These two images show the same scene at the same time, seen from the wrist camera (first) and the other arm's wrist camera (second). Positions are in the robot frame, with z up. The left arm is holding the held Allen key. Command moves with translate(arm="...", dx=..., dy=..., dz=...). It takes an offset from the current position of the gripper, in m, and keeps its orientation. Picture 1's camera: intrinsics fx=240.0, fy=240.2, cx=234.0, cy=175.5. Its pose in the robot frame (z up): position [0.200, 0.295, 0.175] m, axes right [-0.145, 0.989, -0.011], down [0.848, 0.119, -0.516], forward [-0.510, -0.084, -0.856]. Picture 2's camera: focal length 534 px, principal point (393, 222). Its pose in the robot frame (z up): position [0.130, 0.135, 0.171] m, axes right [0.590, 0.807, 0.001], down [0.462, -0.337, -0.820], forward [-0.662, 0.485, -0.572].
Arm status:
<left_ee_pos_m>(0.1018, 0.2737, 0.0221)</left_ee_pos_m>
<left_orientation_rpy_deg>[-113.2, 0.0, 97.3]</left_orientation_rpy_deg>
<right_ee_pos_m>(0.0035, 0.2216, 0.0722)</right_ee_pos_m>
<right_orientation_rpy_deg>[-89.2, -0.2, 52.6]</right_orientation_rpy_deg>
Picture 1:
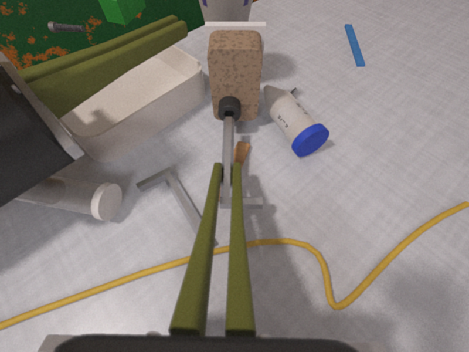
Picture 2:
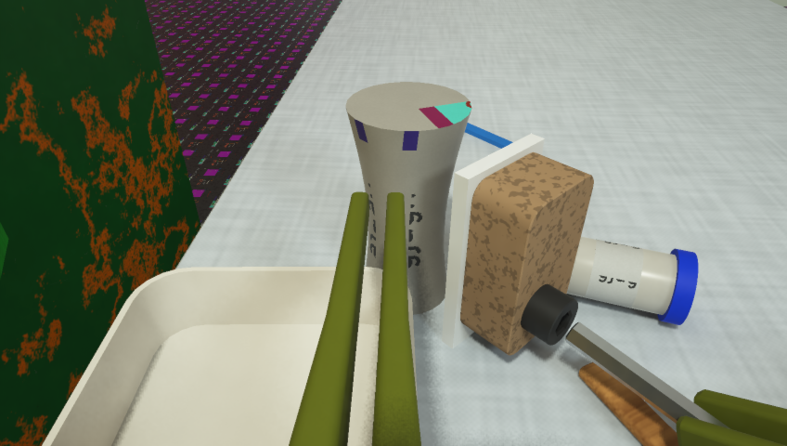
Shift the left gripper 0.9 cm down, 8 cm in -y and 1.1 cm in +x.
translate(arm="left", dx=0.0110, dy=-0.0800, dz=-0.0090)
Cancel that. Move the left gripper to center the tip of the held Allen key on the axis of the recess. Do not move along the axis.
translate(arm="left", dx=0.0000, dy=0.0001, dz=0.0014)
